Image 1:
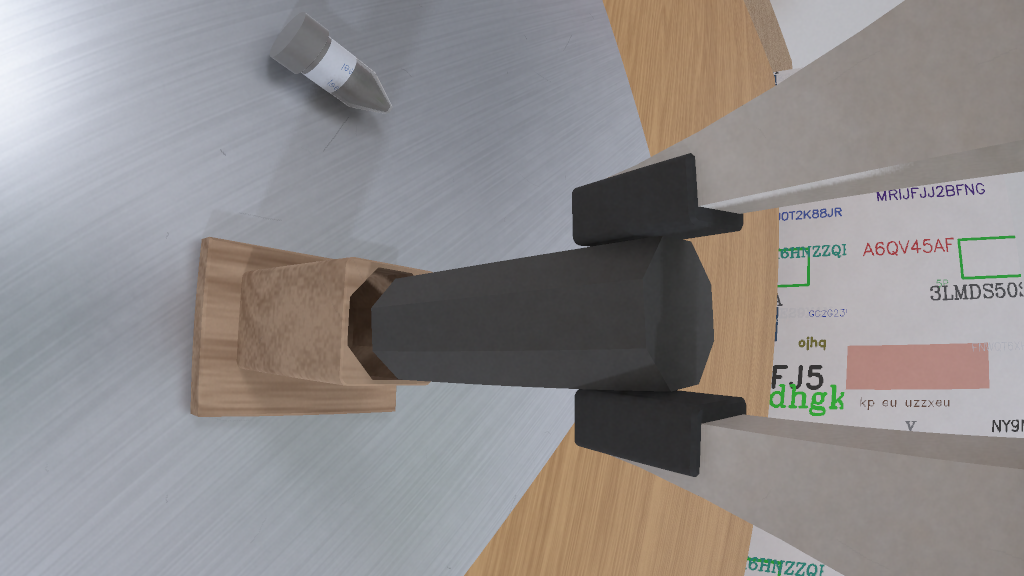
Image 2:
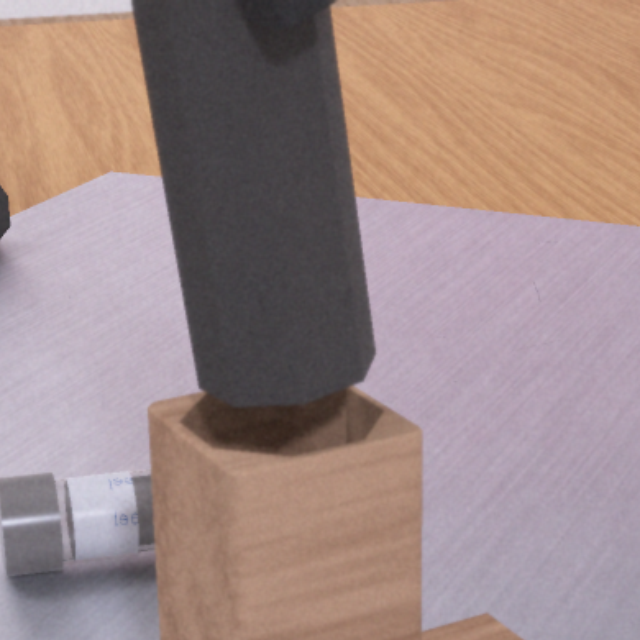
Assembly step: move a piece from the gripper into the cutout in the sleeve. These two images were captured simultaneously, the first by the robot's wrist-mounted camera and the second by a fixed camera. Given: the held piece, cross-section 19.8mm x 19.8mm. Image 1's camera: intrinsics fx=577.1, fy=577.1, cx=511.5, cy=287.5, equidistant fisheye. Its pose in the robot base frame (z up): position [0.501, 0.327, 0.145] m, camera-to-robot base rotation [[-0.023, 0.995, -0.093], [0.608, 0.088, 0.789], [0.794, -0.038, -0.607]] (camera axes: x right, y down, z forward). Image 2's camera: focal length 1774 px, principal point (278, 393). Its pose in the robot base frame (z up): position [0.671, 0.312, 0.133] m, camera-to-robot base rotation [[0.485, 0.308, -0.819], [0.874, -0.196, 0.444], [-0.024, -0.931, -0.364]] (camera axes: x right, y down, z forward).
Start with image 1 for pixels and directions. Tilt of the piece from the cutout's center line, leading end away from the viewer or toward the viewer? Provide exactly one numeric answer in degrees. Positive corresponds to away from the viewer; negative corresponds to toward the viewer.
7
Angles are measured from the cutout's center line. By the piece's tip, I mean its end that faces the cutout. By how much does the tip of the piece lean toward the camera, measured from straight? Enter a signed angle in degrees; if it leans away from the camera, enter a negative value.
-7°
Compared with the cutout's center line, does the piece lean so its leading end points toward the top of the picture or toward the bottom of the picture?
Down
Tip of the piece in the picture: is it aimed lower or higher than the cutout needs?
lower
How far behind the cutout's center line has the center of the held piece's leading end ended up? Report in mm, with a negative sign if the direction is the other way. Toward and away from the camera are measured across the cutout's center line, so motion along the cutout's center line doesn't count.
0.5
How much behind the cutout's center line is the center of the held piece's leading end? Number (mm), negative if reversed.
0.5
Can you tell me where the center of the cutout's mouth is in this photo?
(392, 324)
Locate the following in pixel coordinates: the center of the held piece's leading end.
(413, 328)
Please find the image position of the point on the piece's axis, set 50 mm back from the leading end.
(627, 316)
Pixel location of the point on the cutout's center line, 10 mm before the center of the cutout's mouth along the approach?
(426, 325)
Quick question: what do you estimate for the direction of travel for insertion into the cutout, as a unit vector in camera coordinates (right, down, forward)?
[-0.79, 0.04, 0.61]
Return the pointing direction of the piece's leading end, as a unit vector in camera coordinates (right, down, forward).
[-0.72, 0.08, 0.69]
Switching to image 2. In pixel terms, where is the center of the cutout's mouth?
(282, 416)
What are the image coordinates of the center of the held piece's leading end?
(287, 370)
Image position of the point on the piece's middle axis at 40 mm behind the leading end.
(236, 33)
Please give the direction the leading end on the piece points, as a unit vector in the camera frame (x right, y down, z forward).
[0.14, 0.91, 0.38]
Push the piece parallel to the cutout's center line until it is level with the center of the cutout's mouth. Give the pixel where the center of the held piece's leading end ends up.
(289, 417)
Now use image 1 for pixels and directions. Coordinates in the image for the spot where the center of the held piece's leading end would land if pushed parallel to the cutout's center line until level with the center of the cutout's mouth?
(394, 328)
